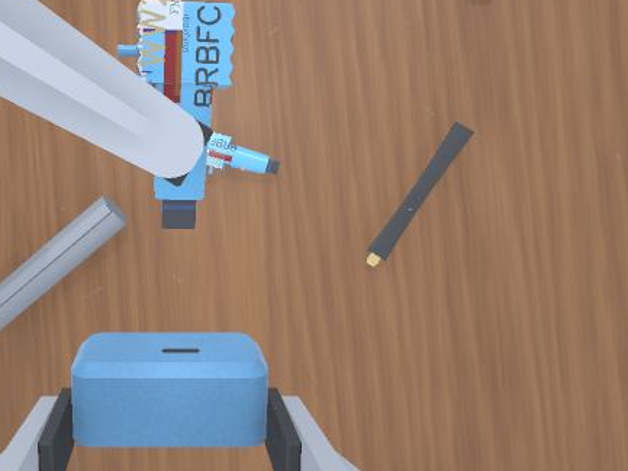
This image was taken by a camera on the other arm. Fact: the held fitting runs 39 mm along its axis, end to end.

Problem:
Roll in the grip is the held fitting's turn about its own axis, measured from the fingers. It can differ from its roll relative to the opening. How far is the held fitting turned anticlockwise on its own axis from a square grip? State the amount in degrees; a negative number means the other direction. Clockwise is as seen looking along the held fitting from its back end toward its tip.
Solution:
5
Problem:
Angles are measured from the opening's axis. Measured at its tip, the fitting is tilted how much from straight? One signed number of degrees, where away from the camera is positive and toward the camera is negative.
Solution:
-2°
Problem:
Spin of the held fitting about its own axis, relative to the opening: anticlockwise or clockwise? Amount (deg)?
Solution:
5° anticlockwise
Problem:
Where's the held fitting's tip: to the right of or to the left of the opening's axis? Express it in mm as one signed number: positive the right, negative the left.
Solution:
-0.5
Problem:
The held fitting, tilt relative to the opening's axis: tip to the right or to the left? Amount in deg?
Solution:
1° left
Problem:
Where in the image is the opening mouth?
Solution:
[180, 350]
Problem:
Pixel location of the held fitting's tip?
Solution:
[178, 228]
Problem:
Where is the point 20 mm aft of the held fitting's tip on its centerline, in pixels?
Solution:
[181, 117]
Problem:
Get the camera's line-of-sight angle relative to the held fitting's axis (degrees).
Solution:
82
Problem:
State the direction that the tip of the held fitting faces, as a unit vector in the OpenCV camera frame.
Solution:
[-0.02, 0.99, 0.16]
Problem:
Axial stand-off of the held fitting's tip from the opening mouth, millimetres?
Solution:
24.6 mm
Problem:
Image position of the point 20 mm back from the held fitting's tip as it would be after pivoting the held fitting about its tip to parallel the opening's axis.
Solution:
[178, 117]
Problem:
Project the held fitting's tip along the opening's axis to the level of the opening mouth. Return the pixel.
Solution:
[178, 353]
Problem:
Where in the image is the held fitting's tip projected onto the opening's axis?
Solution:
[181, 227]
